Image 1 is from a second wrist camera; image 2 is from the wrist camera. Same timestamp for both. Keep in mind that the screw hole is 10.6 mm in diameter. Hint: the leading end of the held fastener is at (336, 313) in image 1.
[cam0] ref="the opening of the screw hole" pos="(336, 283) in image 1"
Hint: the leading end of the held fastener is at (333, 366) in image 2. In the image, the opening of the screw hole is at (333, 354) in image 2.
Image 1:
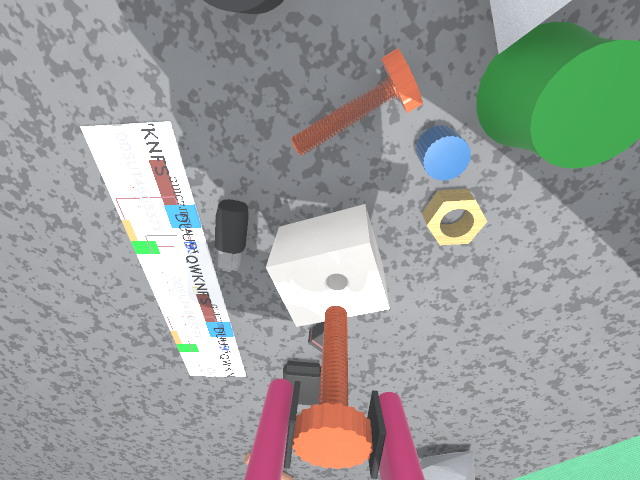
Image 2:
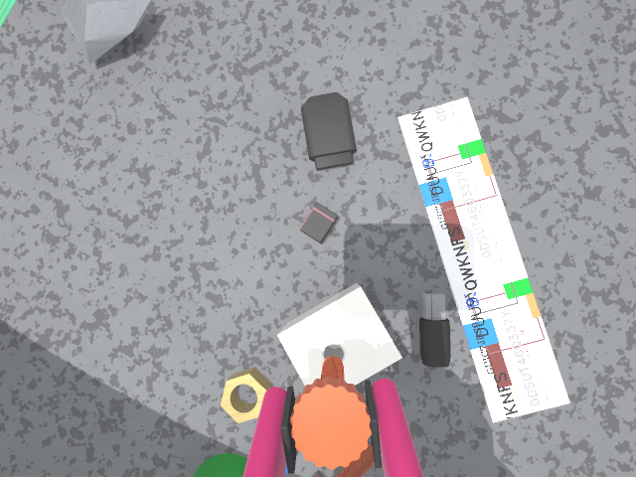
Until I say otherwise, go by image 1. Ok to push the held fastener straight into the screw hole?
Yes. It's lined up and straight, so guide it straight in.
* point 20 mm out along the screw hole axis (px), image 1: (336, 312)
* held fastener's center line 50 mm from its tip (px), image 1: (332, 428)
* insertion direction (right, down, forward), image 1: [0.06, -0.54, 0.84]
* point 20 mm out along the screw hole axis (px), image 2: (333, 366)
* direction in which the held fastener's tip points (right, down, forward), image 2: [0.06, 0.07, 1.00]
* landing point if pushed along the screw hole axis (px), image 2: (333, 354)
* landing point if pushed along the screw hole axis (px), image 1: (337, 283)
